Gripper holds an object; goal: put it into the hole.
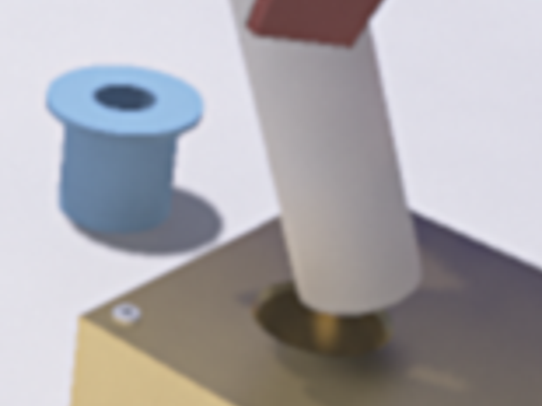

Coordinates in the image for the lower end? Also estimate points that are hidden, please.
(359, 280)

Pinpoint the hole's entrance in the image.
(321, 316)

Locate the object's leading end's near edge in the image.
(354, 313)

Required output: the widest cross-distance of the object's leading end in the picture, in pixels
124 px

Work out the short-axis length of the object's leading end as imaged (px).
62 px

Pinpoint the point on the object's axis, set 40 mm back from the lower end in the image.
(310, 59)

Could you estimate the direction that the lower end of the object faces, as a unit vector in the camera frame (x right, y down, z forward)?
[0.32, 0.86, 0.41]

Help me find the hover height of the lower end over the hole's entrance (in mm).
6.4 mm

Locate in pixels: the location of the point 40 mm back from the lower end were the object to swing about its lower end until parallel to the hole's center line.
(403, 54)

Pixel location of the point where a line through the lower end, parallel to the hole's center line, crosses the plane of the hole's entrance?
(353, 313)

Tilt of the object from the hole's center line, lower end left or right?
right

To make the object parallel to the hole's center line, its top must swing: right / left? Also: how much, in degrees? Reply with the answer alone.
right, 19°

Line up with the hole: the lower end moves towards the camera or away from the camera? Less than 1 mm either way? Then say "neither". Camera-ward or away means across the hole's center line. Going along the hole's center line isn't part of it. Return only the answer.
towards
